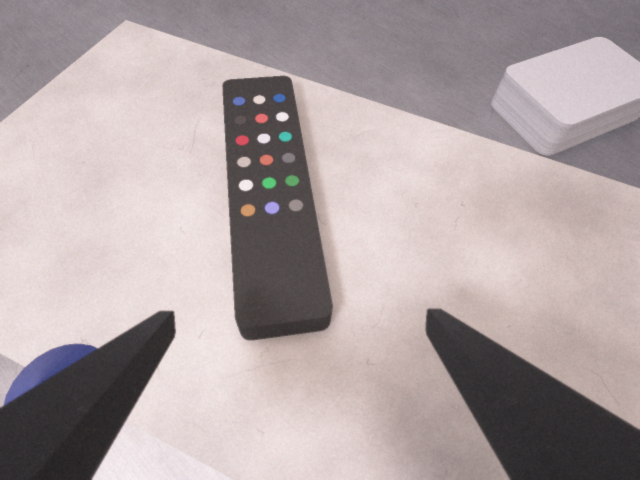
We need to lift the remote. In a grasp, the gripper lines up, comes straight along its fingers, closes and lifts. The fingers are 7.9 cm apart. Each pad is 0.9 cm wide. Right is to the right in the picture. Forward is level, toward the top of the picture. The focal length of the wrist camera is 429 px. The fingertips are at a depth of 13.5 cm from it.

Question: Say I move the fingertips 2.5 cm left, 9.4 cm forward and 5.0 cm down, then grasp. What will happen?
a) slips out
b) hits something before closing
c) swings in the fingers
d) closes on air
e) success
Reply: e

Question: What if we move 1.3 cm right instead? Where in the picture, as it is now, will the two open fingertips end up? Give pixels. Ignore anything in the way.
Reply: (217, 322) and (466, 320)

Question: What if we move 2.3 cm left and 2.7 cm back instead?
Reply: (72, 415) and (357, 410)

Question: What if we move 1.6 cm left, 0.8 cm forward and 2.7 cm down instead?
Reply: (152, 327) and (363, 325)

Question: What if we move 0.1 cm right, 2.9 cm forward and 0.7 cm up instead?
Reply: (187, 230) and (421, 230)
